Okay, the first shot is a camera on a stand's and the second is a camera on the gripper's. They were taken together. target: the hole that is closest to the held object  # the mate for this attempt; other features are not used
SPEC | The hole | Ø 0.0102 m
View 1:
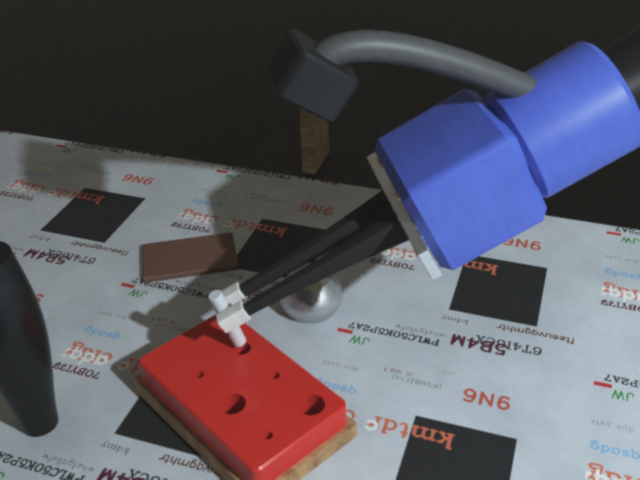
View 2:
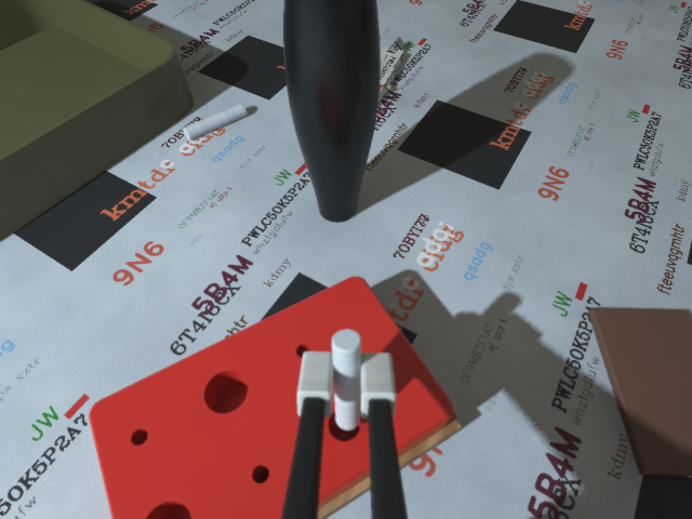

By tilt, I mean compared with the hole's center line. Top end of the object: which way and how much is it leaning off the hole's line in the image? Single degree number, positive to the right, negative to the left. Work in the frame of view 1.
-15°

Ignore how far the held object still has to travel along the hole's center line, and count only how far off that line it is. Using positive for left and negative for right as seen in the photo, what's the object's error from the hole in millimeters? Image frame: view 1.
+0.7 mm

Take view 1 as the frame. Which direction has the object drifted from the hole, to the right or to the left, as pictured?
It has drifted to the left.

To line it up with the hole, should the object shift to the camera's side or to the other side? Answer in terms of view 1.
the camera's side

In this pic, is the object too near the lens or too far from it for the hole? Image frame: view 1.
Too far

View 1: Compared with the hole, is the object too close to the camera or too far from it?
Too far
